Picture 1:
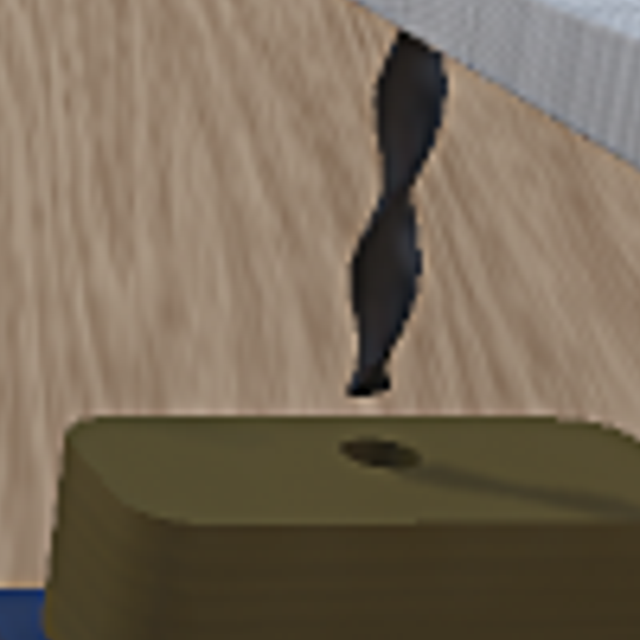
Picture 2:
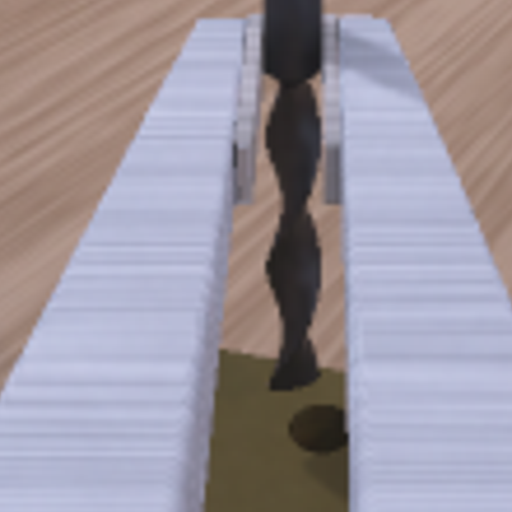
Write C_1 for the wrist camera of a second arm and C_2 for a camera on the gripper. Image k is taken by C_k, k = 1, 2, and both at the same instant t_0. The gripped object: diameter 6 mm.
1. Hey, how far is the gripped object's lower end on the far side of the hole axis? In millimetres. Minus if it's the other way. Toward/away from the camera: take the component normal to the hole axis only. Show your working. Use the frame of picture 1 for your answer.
Picture 1: leading end at (368, 388), hole at (381, 454)
Picture 2: leading end at (294, 380), hole at (322, 428)
Let g be the gap along the axis, d the offset away from picture 1's camera, and s the offset to the right in picture 1
s ≈ -2.0 mm
In picture 1 it looks 5.3 mm out along the axis: 0.95 g + 0.33 d = 5.3
In picture 2 it looks -3.0 mm across the axis (right is positive): 0.64 d + 0.77 s = -3.0
Solving: g = 6.4 mm, d = -2.3 mm
Answer: -2.3

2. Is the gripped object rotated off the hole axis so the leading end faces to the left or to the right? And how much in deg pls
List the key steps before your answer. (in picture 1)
Leading end at (368, 388)
20 mm back along its center line: (401, 158)
If it were straight, that would be at (404, 160)
The difference has a component of 3.3 px to the left
At about 12.2 px/mm, that's 3.3 / 12.2 = 0.3 mm
Its tail end leans asin(0.3 / 20) = 1° that way, so its leading end points to the right
Answer: 1 deg right

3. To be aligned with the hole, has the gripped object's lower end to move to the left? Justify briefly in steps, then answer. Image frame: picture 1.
Leading end at (368, 388), hole at (381, 454)
Gap along the axis ≈ 6.3 mm
Pushed straight in, it lands at (357, 459)
Its miss has a component of 23.4 px to the left
Scale that way ≈ 11.8 px/mm
Offset = 23.4 / 11.8 = 2.0 mm
Answer: No

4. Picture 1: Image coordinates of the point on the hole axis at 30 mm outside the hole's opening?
(436, 114)

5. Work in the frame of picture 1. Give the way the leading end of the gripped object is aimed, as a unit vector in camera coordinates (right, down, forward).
[-0.10, 0.93, 0.35]

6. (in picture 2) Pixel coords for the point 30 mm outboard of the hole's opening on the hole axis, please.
(322, 179)

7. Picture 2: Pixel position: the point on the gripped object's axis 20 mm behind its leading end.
(293, 211)

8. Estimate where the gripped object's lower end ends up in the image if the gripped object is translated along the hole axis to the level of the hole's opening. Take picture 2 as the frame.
(294, 431)
